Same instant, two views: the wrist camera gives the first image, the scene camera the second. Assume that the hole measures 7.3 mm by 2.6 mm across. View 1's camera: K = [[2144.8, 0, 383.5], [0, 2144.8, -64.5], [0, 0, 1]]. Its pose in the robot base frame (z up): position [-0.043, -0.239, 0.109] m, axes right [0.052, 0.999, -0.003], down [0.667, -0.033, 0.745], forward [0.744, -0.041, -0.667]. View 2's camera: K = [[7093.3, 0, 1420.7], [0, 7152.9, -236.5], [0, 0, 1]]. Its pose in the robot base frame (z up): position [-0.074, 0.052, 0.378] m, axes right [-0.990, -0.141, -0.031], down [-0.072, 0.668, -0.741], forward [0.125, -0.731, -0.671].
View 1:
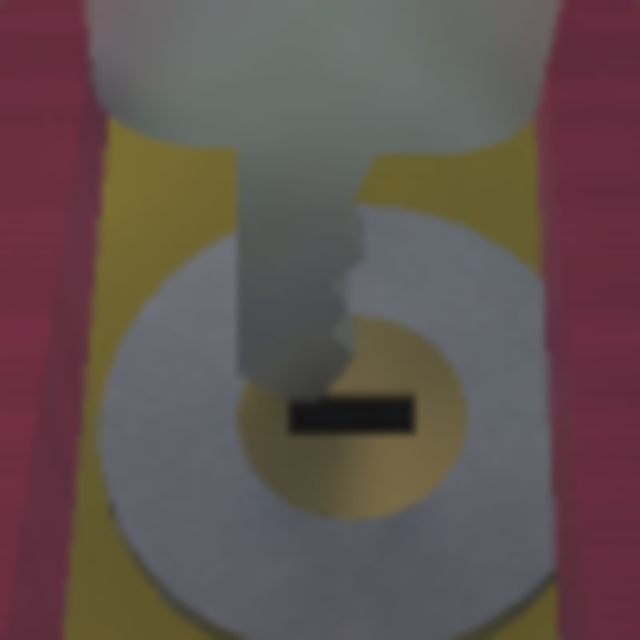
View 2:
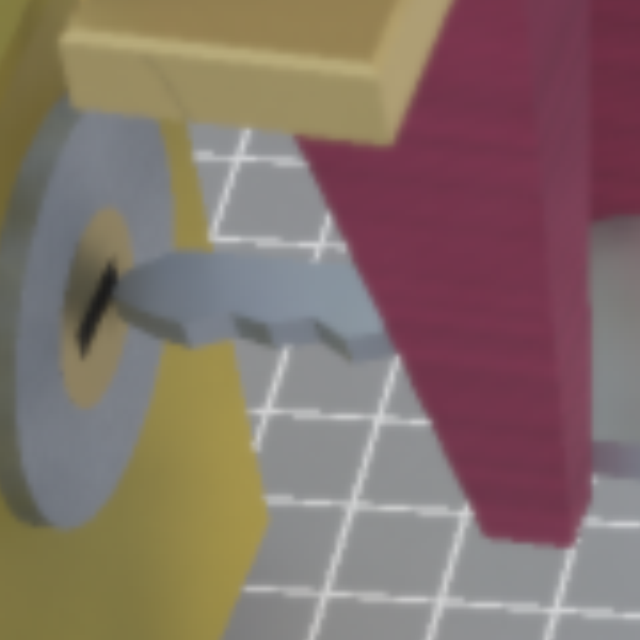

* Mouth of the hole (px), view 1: (352, 414)
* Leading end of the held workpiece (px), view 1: (299, 379)
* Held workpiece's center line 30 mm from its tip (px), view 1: (315, 104)
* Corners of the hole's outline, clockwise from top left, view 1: (288, 393), (416, 393), (417, 435), (287, 435)
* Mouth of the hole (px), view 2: (96, 307)
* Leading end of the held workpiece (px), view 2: (121, 296)
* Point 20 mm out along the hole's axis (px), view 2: (394, 344)
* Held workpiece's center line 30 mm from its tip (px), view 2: (549, 336)
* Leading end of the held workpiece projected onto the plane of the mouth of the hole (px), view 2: (116, 295)
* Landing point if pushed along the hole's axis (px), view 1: (300, 382)

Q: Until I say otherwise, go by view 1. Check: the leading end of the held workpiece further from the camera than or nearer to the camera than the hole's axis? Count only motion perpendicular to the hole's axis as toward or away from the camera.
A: Further

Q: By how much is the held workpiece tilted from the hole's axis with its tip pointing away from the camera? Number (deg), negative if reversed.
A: +6.2

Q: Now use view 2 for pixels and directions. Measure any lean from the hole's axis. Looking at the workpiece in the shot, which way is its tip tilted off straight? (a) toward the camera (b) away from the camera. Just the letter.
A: b

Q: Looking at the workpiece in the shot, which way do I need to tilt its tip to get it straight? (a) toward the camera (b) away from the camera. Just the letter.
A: a

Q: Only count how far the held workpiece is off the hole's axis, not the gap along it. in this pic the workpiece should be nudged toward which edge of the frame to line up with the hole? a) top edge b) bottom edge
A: b

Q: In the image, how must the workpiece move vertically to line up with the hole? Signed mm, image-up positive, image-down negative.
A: -0.9 mm
